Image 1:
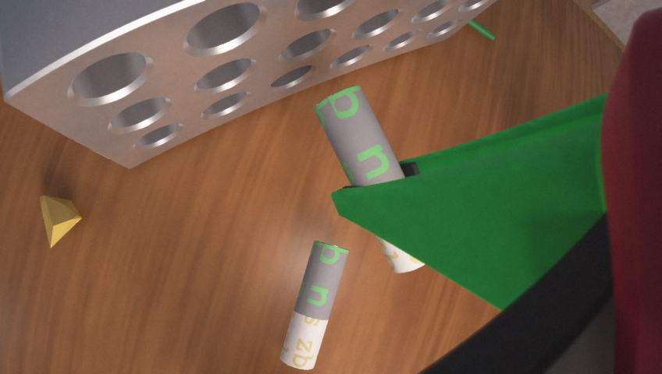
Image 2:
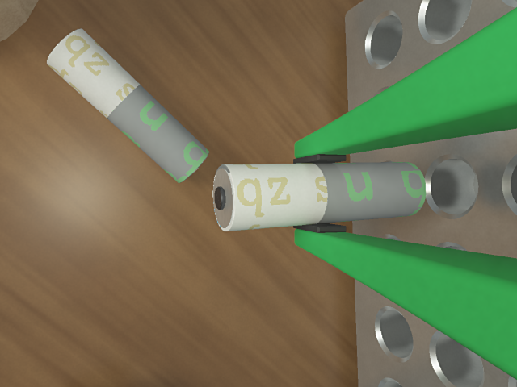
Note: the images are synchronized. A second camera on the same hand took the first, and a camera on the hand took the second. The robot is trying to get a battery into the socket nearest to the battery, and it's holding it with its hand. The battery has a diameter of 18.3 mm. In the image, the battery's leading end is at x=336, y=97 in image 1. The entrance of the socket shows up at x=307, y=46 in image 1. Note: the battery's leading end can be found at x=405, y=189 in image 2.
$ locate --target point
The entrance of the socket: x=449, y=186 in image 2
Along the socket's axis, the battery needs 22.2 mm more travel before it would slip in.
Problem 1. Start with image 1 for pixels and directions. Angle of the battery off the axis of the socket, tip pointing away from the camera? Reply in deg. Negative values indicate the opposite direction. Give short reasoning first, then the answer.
Tip at x=336, y=97
50 mm back along its center line: x=398, y=224
If it were straight, that would be at x=398, y=224
The difference has a component of 0.0 px toward the camera
At about 0.62 px/mm, that's 0.0 / 0.62 = 0.0 mm
Its tail end leans asin(0.0 / 50) = 0° that way
Answer: 0
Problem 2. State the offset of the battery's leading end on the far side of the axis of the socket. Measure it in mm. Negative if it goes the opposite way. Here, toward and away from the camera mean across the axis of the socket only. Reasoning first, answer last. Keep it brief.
Image 1: tip at x=336, y=97, socket at x=307, y=46
Image 2: tip at x=405, y=189, socket at x=449, y=186
Let g be the gap along the axis, d the offset away from image 1's camera, and s the offset to the right in image 1
s ≈ 0.8 mm
In image 1 it looks 20.4 mm out along the axis: 0.94 g + 0.33 d = 20.4
In image 2 it looks 13.2 mm out along the axis: 0.66 g + 0.7 d - 0.29 s = 13.2
Solving: g = 22.4 mm, d = -1.9 mm
Answer: -1.9
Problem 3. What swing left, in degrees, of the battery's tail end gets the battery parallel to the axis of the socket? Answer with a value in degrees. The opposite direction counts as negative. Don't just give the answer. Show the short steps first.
Tip at x=336, y=97
50 mm back along its center line: x=398, y=224
If it were straight, that would be at x=398, y=224
The difference has a component of 0.0 px right
At about 2.81 px/mm, that's 0.0 / 2.81 = 0.0 mm
Its tail end leans asin(0.0 / 50) = 0° that way
Answer: 0
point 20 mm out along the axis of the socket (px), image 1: x=332, y=93
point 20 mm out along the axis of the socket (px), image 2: x=406, y=188
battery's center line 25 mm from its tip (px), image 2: x=344, y=192
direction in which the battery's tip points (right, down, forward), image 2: [0.91, -0.04, 0.40]
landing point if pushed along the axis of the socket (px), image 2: x=453, y=186
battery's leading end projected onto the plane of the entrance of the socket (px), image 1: x=308, y=44
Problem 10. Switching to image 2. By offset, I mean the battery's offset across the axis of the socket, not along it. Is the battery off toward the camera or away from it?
toward
